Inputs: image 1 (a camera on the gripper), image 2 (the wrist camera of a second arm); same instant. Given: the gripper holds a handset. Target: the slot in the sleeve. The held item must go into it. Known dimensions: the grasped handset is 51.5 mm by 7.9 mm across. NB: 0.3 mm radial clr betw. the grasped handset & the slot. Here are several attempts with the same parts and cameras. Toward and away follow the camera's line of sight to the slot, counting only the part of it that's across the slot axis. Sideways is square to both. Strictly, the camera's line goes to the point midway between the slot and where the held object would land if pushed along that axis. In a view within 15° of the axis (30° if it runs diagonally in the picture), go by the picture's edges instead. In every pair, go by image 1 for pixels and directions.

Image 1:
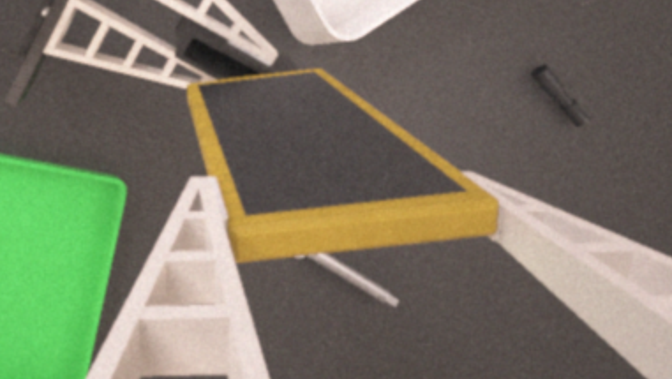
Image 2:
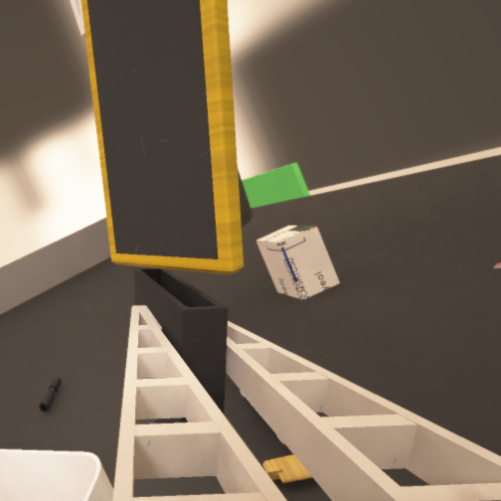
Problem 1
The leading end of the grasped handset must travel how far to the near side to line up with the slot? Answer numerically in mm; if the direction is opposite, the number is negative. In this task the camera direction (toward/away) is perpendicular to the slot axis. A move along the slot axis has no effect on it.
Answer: +2.1
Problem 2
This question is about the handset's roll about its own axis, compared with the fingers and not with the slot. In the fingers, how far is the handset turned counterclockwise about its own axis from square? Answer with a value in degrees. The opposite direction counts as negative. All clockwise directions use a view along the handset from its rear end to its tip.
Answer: +5.6
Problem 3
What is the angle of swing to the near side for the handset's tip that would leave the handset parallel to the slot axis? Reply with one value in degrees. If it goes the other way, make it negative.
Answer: +2.9

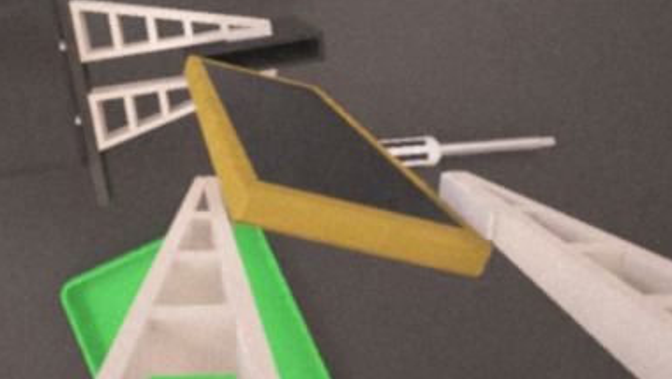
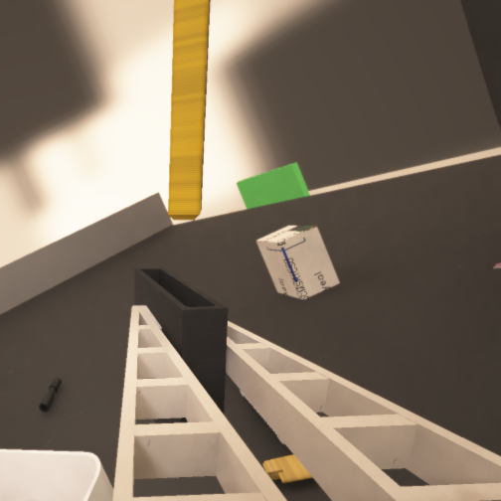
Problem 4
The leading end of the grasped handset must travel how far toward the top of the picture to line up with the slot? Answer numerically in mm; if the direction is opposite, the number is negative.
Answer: +4.0
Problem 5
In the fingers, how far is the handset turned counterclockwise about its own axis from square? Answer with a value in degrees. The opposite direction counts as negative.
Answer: -15.6
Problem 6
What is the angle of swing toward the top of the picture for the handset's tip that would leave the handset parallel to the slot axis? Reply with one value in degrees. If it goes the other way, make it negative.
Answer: -1.1

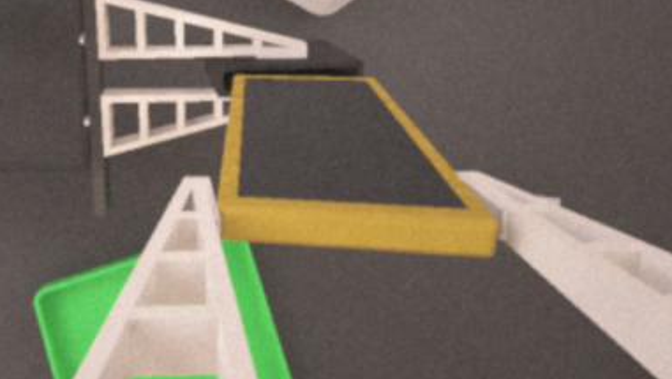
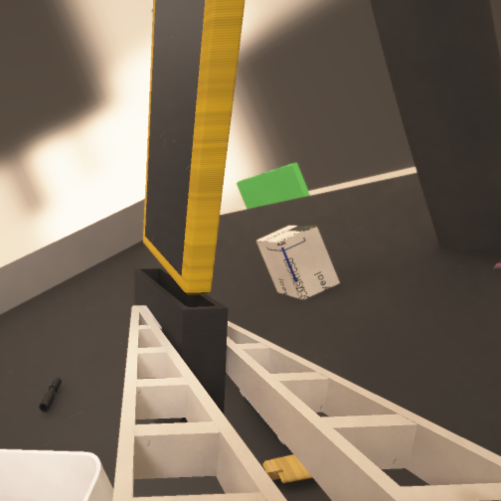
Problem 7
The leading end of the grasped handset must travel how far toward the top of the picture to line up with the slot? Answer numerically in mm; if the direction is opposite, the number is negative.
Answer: +0.8
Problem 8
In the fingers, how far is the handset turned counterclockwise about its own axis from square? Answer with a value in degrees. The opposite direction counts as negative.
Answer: 0.0
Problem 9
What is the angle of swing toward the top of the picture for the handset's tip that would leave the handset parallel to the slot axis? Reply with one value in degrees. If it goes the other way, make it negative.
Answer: 0.0

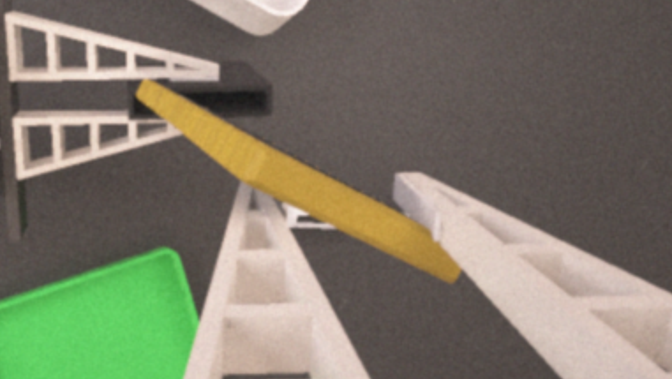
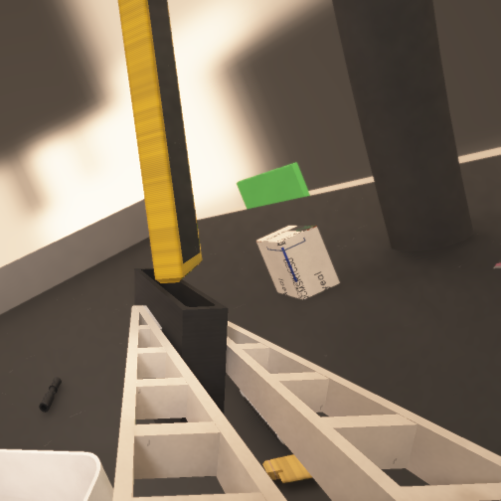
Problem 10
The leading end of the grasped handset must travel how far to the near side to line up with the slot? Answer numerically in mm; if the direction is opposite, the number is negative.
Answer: +3.0
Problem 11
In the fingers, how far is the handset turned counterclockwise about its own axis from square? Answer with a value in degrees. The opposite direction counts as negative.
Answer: -28.8
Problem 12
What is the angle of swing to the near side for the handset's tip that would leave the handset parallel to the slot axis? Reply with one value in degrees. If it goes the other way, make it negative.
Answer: +1.2

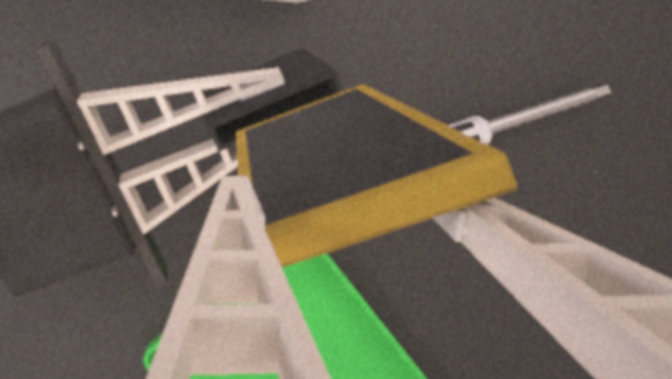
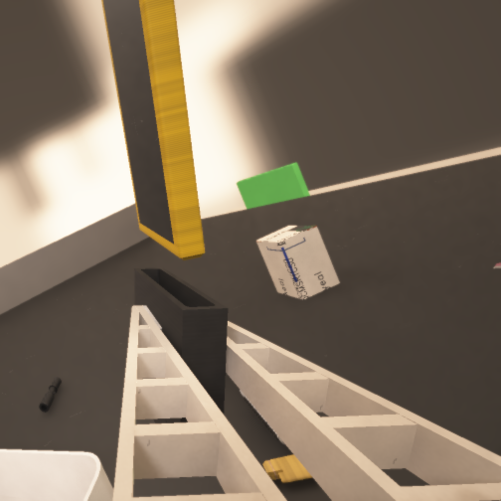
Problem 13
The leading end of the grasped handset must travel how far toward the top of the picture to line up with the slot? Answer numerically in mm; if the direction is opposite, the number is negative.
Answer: -2.1
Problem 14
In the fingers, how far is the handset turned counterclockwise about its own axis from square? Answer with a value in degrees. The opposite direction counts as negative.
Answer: +21.5
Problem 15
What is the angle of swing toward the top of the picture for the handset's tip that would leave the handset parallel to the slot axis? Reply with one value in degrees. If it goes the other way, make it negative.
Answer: +7.5
